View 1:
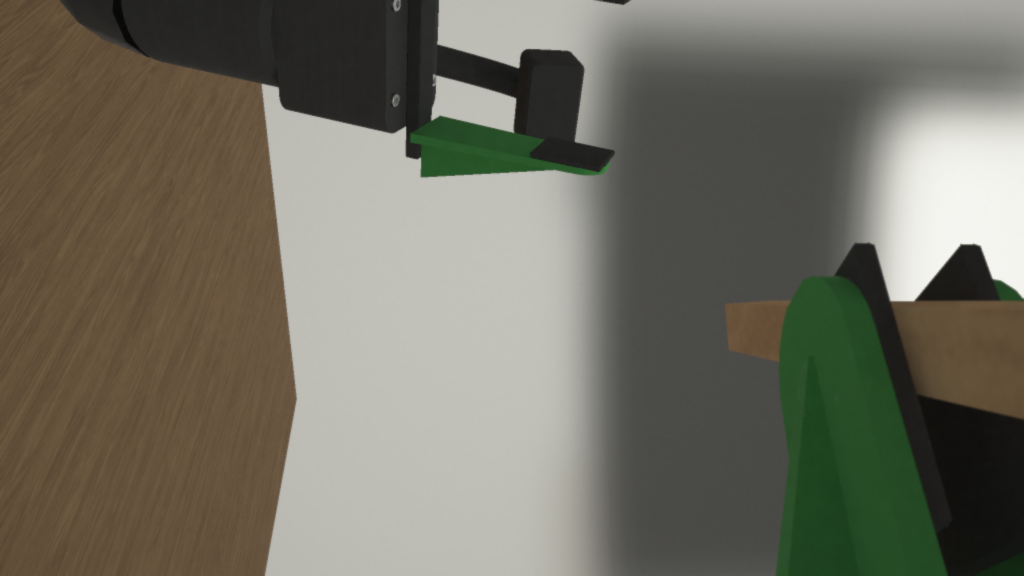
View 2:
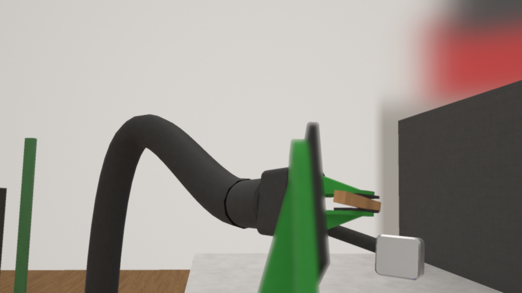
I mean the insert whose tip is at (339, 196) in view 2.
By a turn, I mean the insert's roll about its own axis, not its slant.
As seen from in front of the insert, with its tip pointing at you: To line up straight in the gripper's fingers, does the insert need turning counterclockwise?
yes
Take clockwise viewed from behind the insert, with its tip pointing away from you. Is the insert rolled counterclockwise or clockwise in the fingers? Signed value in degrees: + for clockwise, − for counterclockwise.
-4.9
